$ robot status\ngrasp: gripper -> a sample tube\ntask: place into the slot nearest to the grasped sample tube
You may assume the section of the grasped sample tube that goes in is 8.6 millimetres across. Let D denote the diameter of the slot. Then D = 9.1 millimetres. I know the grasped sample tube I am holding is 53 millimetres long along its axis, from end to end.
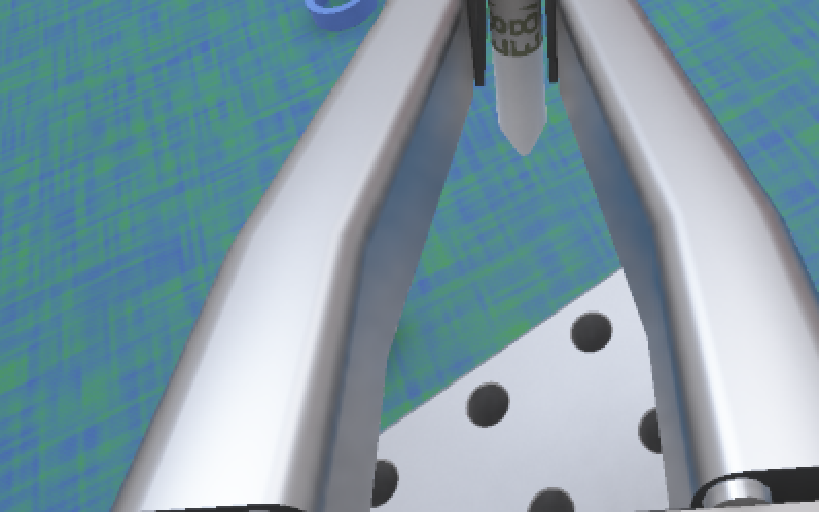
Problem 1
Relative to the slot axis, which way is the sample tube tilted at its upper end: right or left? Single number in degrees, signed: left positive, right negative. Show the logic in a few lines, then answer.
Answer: Lower end at [524, 151]
30 mm back along its center line: [515, 20]
If it were straight, that would be at [483, 38]
The difference has a component of 36.1 px right
At about 6.12 px/mm, that's 36.1 / 6.12 = 5.9 mm
Its upper end leans asin(5.9 / 30) = 11° that way, so its lower end points left
Answer: -11
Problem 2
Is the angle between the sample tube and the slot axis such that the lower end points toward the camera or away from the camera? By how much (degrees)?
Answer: Toward, 4 degrees
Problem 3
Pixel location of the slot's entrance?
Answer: [591, 331]
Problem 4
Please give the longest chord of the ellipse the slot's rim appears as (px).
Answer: 41 px
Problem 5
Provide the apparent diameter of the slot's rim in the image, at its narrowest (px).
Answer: 37 px
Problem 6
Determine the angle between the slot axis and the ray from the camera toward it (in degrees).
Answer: 30 degrees
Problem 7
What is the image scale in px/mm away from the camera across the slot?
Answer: 4.1
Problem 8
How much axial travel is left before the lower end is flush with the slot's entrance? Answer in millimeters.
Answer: 64.5 mm
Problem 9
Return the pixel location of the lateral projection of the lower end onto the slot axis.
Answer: [528, 155]
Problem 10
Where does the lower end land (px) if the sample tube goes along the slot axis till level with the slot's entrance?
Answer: [587, 328]
